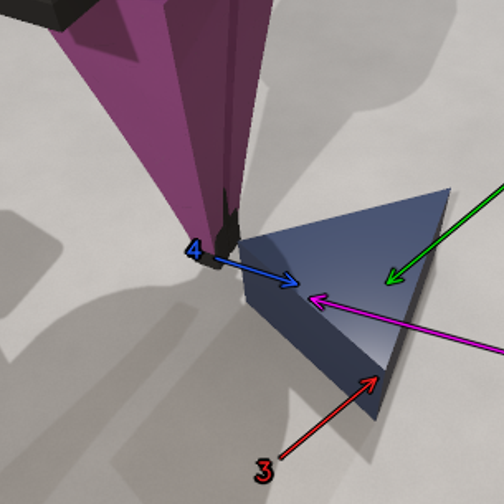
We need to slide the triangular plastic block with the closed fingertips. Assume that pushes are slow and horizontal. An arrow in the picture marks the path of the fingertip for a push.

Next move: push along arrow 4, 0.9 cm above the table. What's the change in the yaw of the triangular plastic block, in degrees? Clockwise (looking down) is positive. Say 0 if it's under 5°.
-7
